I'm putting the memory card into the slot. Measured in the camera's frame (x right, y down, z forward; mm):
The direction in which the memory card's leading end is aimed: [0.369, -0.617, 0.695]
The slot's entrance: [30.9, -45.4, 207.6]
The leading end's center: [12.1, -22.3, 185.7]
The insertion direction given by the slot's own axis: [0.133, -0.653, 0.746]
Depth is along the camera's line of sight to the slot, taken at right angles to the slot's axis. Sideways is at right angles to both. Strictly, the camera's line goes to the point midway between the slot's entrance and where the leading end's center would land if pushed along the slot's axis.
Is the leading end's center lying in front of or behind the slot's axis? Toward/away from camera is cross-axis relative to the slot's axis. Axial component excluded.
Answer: Behind

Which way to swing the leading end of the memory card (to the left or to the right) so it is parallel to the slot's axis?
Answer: Left

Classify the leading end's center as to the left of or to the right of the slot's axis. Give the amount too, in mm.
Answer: Left, 14.4 mm
